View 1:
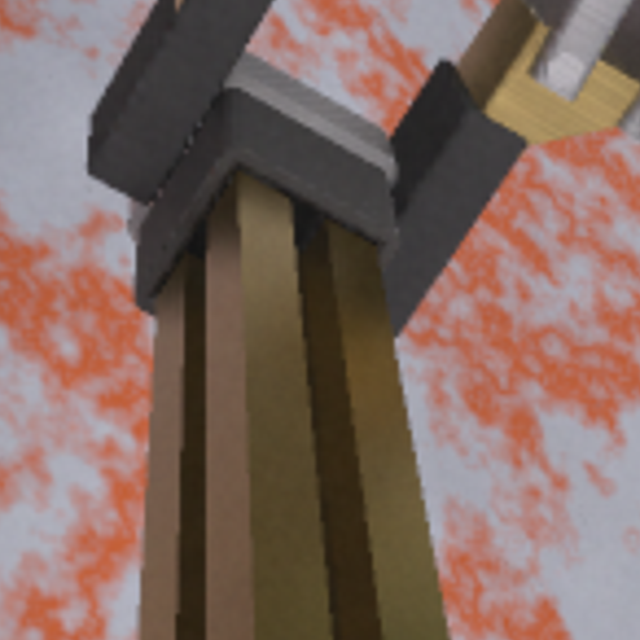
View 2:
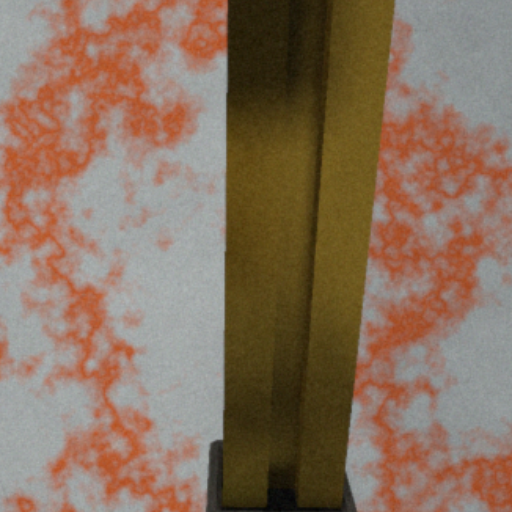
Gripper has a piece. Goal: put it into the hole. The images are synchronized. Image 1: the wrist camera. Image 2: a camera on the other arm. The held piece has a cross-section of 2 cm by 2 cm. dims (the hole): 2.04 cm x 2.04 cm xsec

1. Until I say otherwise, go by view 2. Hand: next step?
It's lined up and straight, so guide it straight in.
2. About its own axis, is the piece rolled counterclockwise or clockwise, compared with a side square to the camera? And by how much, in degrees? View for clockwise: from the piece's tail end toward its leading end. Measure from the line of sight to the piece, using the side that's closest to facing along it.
counterclockwise, 5°
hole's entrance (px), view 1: (265, 272)
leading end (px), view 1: (265, 272)
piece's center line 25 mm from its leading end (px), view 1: (271, 366)
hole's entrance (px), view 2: (278, 474)
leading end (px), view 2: (278, 474)
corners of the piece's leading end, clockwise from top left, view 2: (223, 445), (326, 446), (341, 507), (222, 506)
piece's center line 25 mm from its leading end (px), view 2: (285, 346)
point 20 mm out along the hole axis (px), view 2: (283, 375)
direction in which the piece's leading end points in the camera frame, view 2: [-0.02, 0.90, 0.44]
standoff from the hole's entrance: 0.2 mm
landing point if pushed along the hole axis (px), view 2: (278, 474)
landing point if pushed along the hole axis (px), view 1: (265, 271)
